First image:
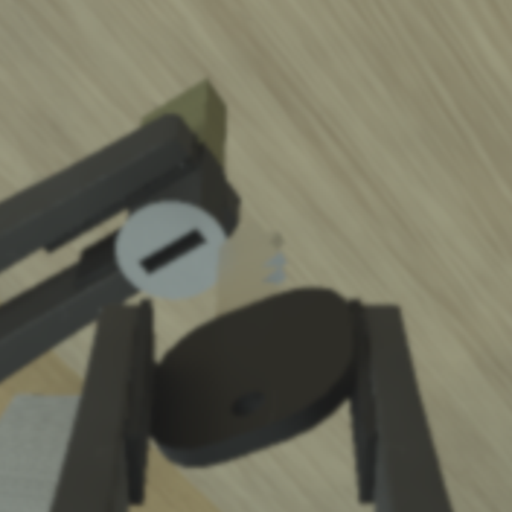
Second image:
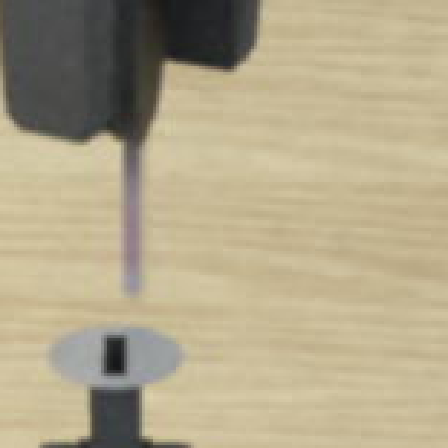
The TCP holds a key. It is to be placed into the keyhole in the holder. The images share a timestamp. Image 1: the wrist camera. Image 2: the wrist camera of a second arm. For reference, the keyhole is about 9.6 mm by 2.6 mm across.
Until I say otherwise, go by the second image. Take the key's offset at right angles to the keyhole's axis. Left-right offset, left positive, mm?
-2.3 mm
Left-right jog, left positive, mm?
2.3 mm
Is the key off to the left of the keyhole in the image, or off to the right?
It's off to the right.
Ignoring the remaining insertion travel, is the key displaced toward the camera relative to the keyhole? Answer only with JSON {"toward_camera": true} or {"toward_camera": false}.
{"toward_camera": false}
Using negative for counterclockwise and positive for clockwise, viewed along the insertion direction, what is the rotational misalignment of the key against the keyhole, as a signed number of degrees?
+8.7°
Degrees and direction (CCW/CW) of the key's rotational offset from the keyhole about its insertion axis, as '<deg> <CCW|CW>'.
8.7 CW
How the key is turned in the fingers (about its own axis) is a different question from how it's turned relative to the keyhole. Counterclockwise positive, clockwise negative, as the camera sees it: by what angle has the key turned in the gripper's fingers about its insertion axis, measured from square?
24.1°
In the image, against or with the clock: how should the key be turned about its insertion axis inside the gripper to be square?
with the clock
